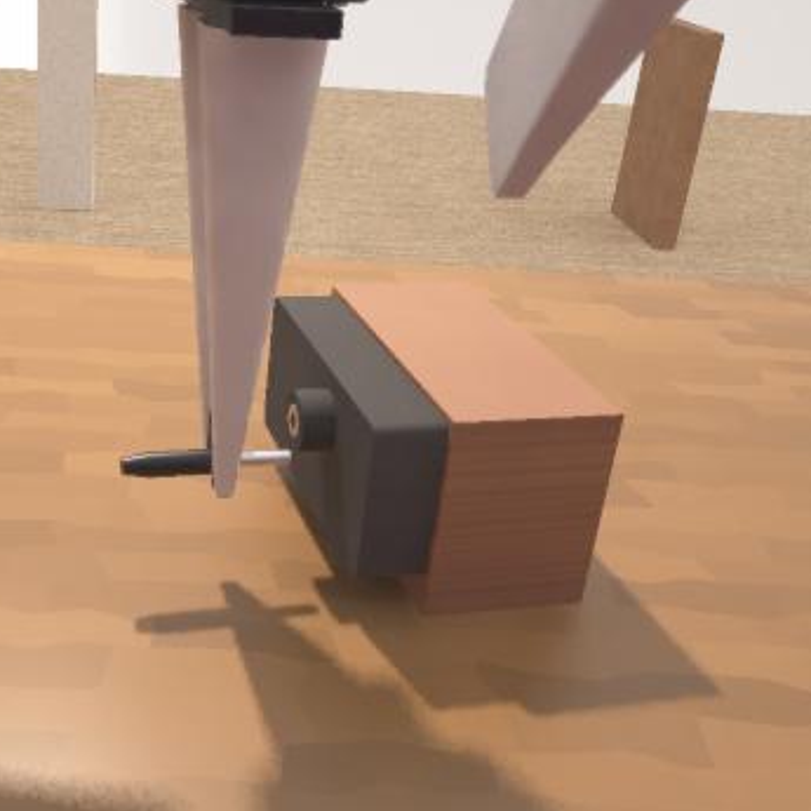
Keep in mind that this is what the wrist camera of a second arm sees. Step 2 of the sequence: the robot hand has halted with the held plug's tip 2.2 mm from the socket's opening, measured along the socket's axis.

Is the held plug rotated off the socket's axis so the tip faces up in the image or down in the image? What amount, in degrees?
0°

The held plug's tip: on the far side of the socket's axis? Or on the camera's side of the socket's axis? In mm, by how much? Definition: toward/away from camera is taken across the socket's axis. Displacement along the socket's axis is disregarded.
Hard to tell from this view: probably between 9.0 mm to the camera's side and 1.0 mm to the far side. A closer look or another angle would help.

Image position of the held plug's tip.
[290, 457]

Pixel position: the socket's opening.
[293, 420]

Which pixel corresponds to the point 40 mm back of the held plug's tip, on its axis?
[148, 464]

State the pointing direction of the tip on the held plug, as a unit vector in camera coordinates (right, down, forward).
[0.97, -0.03, 0.23]

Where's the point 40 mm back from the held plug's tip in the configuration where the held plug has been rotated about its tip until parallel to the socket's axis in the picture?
[148, 465]
